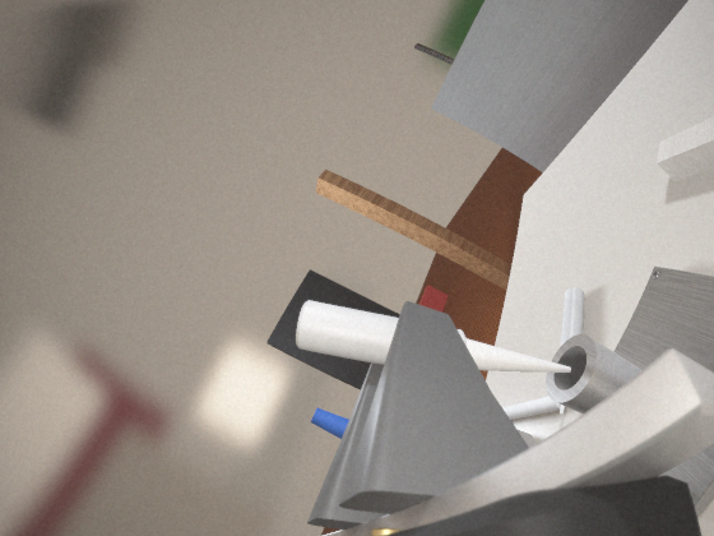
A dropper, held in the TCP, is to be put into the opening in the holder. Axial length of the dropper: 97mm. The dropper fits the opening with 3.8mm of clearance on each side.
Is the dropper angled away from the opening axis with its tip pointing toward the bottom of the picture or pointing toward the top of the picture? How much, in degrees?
Up, 14.8°
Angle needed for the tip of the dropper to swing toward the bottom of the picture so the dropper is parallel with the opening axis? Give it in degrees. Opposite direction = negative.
14.8
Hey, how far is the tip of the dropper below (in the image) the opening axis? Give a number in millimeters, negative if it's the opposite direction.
0.7
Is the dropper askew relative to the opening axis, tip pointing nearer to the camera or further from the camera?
Further
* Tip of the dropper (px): (569, 369)
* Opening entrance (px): (569, 367)
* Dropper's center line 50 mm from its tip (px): (447, 351)
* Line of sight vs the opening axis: 52.8°
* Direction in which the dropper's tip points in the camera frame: [0.97, 0.19, 0.14]
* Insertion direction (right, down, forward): [0.89, 0.44, 0.11]
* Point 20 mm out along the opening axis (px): (531, 347)
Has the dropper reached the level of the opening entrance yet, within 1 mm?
Yes
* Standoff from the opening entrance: 0.4 mm
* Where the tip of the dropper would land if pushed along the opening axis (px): (570, 370)
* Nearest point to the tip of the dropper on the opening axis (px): (569, 367)
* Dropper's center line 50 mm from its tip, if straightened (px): (459, 312)
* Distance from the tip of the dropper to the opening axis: 1.1 mm
